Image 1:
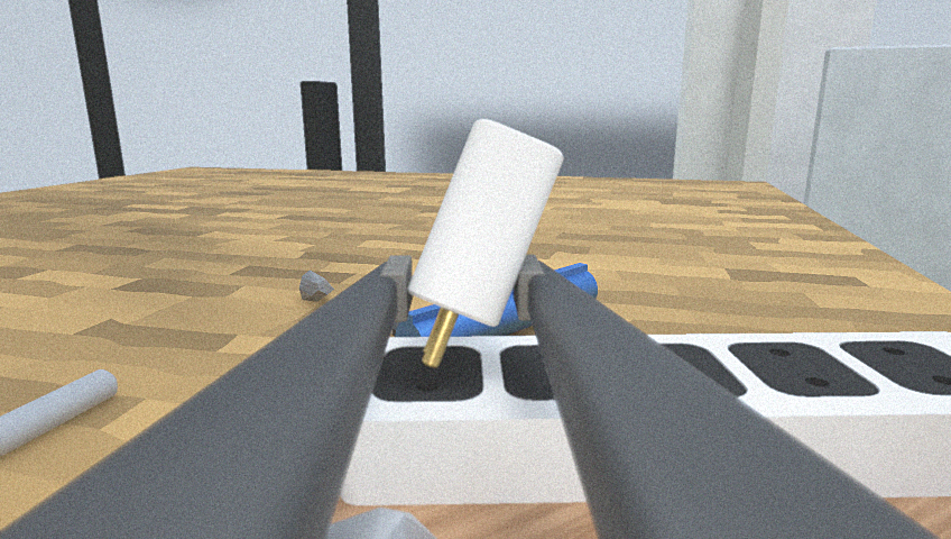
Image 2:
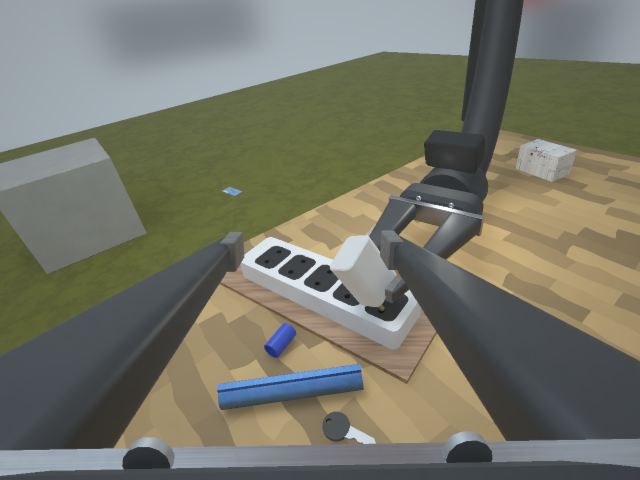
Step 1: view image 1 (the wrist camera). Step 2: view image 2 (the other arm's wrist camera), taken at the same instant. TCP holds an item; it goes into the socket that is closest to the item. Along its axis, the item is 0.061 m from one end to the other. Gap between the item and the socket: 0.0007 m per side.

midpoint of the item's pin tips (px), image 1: [429, 359]
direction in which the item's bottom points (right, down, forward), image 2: [0.57, 0.68, 0.47]
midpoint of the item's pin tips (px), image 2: [387, 300]
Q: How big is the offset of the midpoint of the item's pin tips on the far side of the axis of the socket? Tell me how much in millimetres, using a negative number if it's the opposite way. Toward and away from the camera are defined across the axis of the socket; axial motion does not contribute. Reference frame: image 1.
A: -1
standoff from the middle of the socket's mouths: 4 mm
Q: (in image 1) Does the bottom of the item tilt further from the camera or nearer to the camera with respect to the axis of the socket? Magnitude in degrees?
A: nearer, 16°
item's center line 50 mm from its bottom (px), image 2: [356, 261]
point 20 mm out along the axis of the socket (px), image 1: [428, 300]
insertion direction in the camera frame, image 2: [0.12, 0.81, 0.57]
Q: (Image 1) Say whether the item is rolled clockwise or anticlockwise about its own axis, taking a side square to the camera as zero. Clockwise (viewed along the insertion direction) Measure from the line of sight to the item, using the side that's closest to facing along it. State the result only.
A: anticlockwise
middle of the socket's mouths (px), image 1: [430, 370]
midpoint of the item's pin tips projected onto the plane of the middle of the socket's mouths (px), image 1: [430, 372]
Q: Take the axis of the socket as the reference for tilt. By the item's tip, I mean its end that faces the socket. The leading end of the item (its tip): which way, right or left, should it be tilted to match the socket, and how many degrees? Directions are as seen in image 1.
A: Right, 23°
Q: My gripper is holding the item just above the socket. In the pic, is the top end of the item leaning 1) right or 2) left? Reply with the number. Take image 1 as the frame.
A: 1
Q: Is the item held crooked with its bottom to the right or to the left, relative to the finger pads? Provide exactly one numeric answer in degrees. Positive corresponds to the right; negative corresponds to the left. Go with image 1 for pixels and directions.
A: -22
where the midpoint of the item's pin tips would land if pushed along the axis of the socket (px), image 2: [387, 302]
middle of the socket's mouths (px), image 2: [386, 303]
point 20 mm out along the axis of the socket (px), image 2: [386, 286]
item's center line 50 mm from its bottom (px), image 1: [498, 187]
